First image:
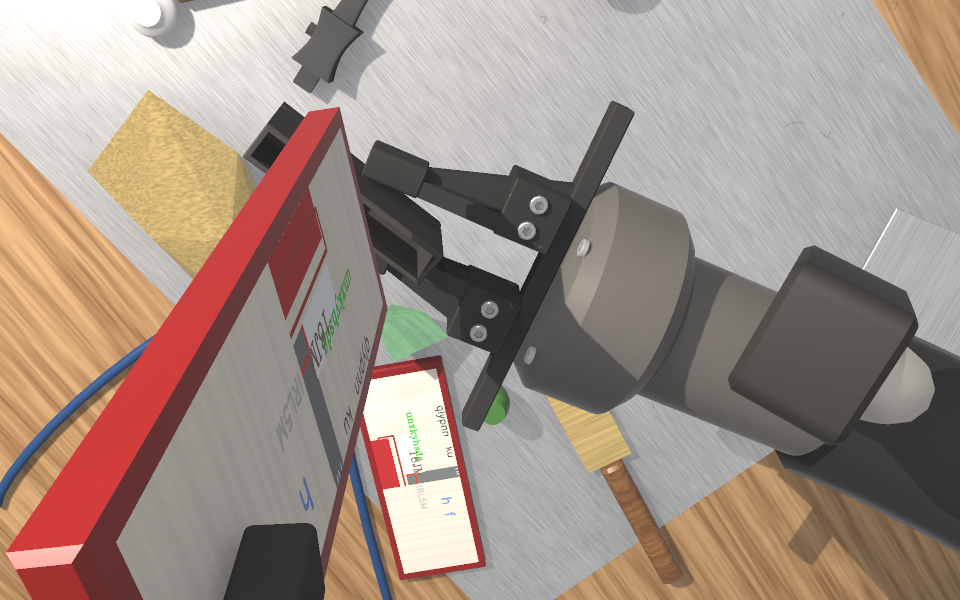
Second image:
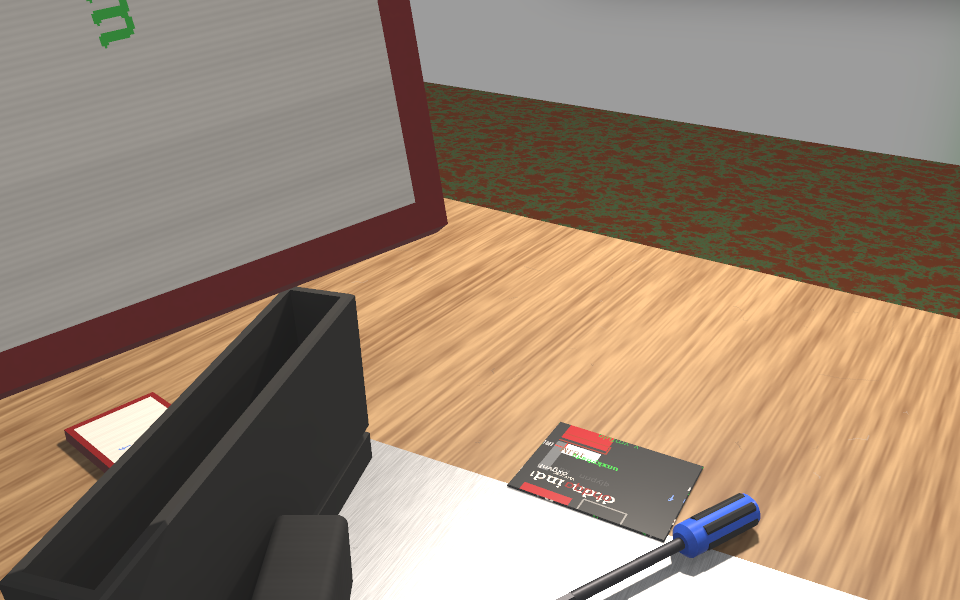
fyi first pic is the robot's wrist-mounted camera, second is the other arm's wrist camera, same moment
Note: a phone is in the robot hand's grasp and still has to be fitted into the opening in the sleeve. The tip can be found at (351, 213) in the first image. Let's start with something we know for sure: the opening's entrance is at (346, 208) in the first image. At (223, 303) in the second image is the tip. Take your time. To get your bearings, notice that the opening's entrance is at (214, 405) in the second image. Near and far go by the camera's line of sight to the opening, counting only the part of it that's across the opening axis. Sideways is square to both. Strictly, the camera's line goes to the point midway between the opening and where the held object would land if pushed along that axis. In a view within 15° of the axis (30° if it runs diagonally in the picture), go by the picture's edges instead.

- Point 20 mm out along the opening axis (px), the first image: (340, 232)
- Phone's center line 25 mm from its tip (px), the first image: (333, 258)
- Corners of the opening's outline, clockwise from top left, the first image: (268, 131), (436, 257), (417, 279), (250, 155)
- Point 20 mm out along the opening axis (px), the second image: (181, 254)
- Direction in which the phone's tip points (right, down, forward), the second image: [0.14, 0.87, 0.46]
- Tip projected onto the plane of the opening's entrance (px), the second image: (244, 410)
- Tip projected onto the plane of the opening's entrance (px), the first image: (354, 197)

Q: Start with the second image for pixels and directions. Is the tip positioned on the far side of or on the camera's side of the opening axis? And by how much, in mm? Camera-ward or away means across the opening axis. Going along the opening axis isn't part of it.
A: 2 mm to the camera's side

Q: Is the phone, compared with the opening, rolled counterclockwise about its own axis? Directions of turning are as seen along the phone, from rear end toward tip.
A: No

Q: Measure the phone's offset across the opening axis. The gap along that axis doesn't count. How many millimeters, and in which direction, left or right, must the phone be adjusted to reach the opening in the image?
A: 3 mm, left

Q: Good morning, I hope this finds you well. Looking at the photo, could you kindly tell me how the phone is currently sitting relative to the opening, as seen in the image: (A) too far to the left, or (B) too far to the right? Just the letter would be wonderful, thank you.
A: B

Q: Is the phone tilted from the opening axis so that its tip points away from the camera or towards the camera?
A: Towards

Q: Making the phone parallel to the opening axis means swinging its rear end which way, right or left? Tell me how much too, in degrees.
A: 6° right

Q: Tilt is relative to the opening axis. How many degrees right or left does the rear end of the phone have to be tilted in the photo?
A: 6° right.

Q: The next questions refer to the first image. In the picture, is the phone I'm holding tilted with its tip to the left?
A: No

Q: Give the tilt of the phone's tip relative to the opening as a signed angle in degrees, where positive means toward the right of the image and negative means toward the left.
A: +3°
